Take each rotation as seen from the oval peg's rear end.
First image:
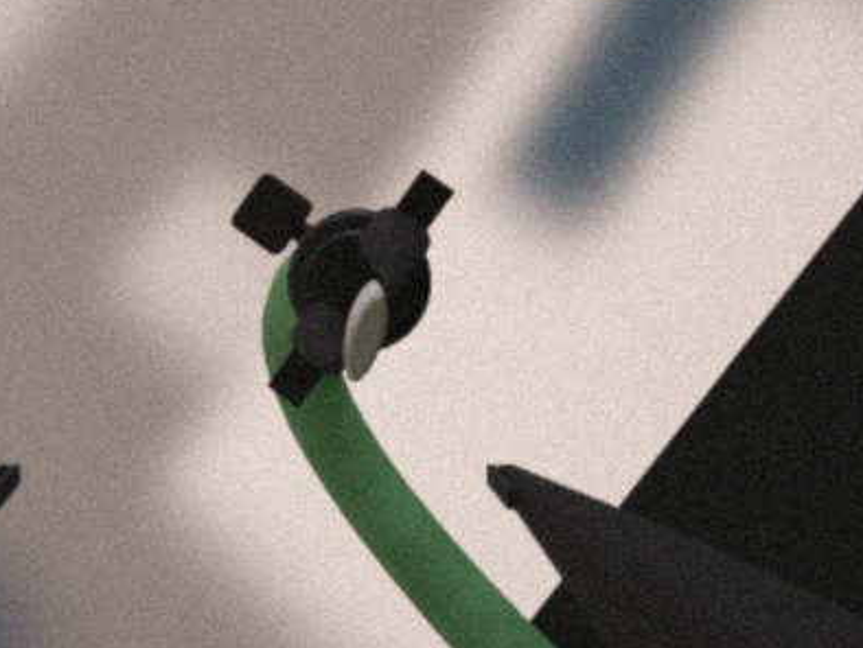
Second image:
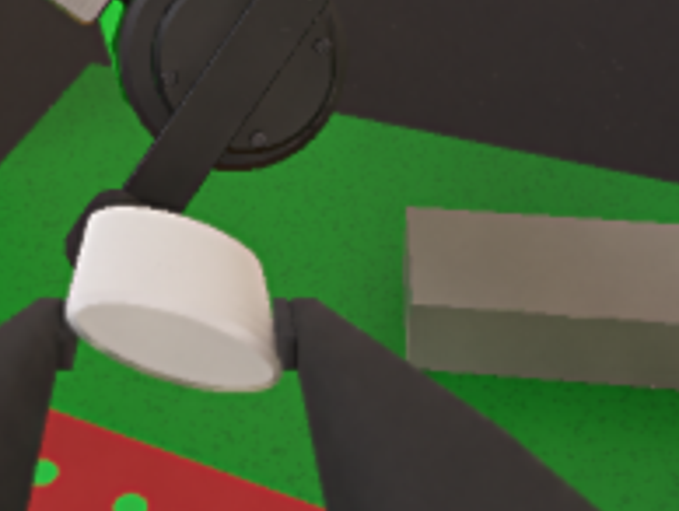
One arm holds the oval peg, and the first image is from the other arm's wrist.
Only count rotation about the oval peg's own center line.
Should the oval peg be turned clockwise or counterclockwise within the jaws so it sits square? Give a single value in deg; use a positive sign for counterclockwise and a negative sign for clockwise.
+18
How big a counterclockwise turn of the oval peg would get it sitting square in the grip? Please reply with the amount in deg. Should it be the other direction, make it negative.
+18
